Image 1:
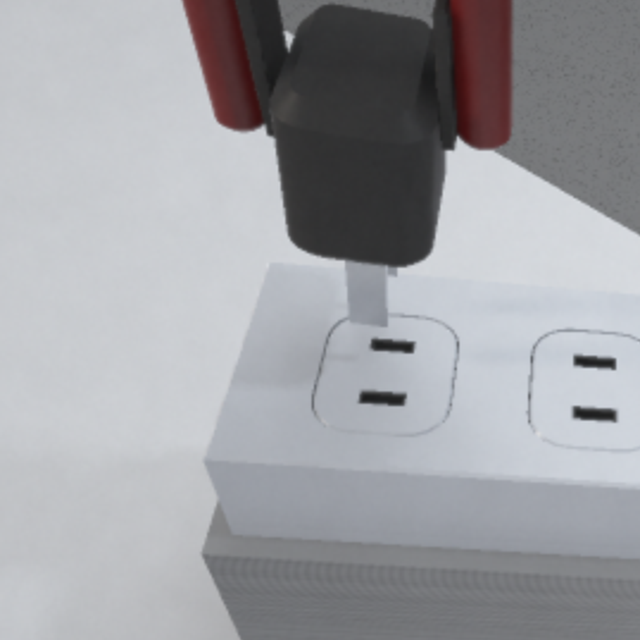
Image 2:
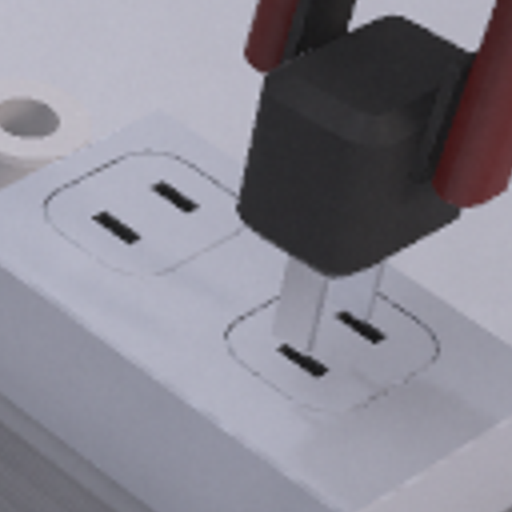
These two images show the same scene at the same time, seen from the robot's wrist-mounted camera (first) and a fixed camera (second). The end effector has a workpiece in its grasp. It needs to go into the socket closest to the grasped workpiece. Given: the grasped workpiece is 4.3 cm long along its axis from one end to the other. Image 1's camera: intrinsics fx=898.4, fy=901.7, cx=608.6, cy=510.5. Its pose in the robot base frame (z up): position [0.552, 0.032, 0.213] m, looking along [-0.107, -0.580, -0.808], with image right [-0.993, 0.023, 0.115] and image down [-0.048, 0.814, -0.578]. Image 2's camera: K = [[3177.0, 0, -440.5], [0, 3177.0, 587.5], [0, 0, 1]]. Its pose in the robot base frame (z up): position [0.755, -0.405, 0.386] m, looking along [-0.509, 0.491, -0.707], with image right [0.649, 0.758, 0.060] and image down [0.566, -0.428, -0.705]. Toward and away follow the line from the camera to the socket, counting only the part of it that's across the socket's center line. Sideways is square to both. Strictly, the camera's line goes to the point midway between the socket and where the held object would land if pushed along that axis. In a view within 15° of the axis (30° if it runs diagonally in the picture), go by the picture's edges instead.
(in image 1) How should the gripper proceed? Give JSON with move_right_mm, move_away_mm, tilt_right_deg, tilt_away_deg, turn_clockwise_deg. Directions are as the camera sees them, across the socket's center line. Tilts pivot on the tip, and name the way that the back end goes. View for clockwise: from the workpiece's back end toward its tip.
{"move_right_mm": 0.7, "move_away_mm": -9.0, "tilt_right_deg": -3, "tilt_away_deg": 2, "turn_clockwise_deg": 0}

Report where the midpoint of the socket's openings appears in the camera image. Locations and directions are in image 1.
(387, 371)

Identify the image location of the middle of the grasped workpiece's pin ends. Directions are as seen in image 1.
(375, 297)

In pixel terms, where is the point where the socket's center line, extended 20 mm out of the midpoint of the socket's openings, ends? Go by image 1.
(377, 282)

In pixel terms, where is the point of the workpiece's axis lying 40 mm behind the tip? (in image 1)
(365, 78)

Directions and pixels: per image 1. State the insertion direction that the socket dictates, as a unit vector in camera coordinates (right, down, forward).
[-0.12, 0.58, 0.81]

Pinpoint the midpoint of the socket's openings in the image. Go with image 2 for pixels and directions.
(332, 342)

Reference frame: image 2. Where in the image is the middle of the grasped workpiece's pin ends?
(320, 328)

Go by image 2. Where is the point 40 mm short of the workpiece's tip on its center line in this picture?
(379, 85)

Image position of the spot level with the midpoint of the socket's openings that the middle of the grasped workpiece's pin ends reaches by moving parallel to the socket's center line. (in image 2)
(306, 376)

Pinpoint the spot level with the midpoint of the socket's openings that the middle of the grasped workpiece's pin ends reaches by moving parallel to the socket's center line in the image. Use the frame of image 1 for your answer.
(379, 335)

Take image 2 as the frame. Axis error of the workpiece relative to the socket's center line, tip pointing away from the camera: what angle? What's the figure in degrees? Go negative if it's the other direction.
-3

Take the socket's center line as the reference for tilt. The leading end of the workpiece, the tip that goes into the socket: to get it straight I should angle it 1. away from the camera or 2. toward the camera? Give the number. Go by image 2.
1
